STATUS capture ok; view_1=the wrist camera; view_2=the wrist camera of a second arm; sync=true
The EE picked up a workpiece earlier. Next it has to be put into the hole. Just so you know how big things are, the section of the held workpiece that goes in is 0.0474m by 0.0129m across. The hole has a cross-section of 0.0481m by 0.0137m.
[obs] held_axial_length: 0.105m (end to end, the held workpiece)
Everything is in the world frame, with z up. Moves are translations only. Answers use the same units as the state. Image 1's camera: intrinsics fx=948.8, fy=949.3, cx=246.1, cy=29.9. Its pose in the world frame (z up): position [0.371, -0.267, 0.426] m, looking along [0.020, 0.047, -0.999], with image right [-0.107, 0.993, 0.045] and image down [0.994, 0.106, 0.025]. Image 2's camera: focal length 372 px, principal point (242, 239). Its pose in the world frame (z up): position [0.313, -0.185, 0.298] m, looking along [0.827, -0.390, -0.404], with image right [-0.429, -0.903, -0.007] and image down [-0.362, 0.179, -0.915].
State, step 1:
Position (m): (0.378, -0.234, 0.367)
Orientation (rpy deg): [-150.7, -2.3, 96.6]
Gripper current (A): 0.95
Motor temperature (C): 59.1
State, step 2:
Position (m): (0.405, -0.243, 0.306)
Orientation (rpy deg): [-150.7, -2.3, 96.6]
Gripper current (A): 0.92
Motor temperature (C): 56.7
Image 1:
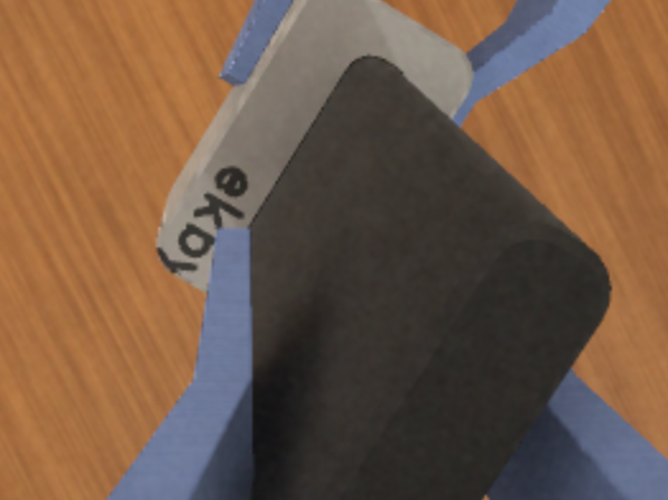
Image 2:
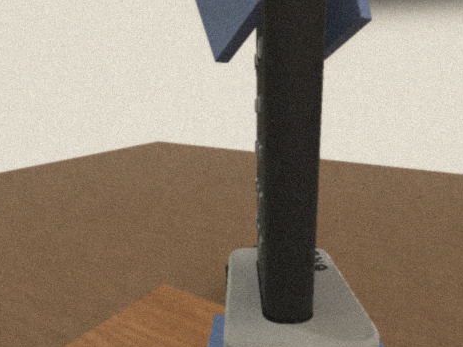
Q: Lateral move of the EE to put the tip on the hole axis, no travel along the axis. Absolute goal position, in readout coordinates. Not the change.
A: (0.405, -0.243, 0.306)
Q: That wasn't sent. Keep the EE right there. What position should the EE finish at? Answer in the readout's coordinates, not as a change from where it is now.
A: (0.405, -0.243, 0.306)
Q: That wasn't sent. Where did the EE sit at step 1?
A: (0.378, -0.234, 0.367)
